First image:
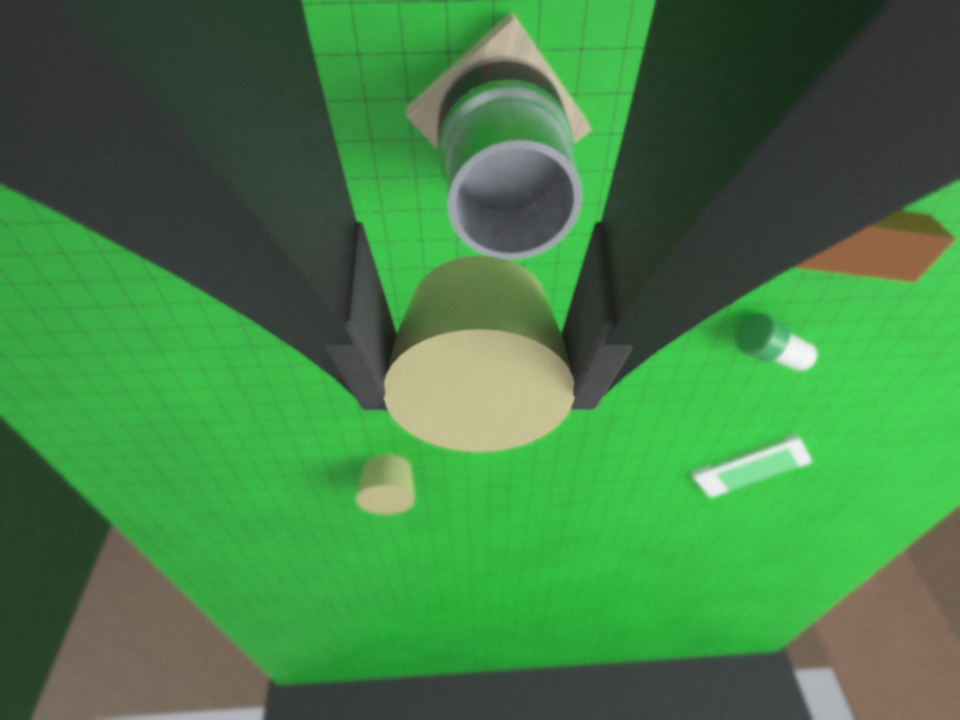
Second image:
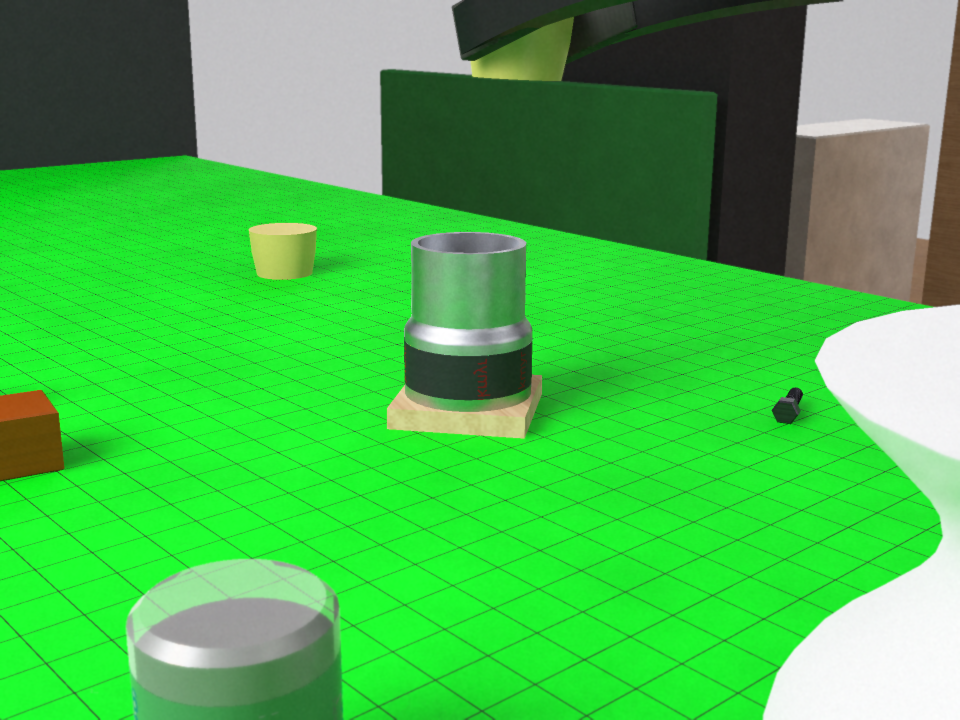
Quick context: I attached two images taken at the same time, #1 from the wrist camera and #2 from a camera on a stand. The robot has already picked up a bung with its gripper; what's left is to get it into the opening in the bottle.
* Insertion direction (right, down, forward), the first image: [-0.06, -0.73, 0.68]
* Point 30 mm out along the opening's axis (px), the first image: [527, 272]
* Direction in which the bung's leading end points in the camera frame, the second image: [-0.05, 0.97, 0.26]
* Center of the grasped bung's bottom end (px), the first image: [479, 310]
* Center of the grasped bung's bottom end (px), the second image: [516, 78]
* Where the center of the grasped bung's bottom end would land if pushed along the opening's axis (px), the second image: [514, 241]

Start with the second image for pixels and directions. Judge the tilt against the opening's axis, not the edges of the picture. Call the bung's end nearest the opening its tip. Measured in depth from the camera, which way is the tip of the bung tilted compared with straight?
Toward the camera
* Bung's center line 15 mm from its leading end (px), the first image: [479, 364]

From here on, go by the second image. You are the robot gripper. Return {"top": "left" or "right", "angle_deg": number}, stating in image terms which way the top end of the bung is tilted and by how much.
{"top": "right", "angle_deg": 2}

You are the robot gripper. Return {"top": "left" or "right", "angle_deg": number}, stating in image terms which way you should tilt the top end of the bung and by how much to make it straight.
{"top": "left", "angle_deg": 2}
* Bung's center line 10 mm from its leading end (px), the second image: [518, 45]

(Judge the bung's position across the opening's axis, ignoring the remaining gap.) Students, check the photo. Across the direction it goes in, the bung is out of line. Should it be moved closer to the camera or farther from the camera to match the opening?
Closer
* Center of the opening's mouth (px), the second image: [468, 242]
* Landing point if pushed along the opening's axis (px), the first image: [468, 180]
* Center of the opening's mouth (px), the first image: [515, 204]
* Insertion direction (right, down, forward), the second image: [-0.01, 0.96, 0.29]

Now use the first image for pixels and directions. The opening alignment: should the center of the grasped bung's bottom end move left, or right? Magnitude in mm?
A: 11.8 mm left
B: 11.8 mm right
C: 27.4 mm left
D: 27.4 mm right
B

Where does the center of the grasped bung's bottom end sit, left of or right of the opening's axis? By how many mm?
Left, 11.8 mm

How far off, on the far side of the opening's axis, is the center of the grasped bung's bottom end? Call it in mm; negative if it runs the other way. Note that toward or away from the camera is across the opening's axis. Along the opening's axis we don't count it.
-9.4

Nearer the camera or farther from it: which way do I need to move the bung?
Farther from it.
